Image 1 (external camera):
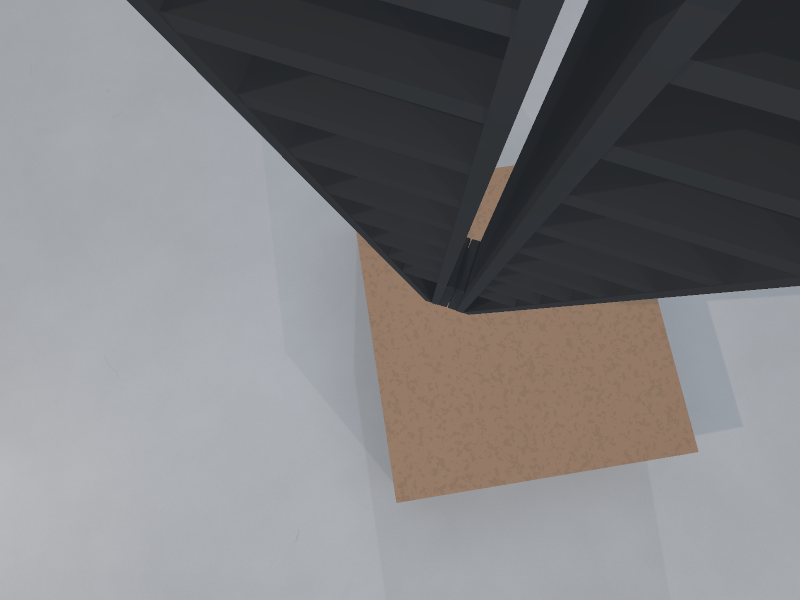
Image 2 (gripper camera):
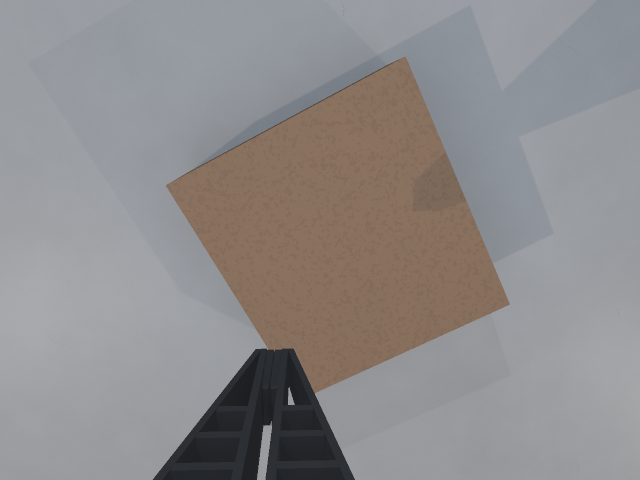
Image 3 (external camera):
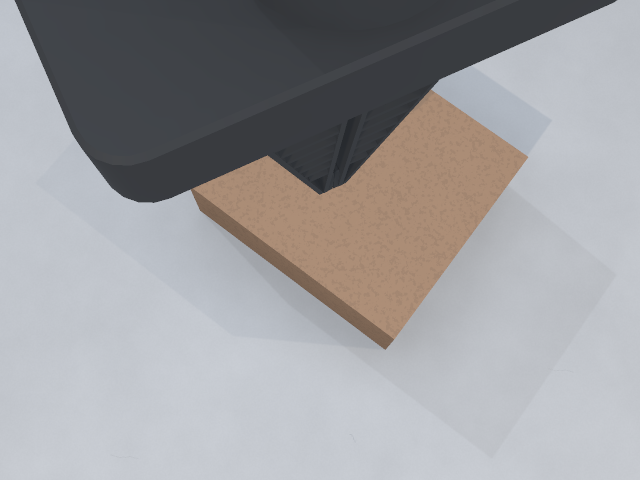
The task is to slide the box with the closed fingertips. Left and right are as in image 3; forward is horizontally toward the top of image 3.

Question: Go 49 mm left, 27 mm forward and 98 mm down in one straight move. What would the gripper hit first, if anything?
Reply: The box
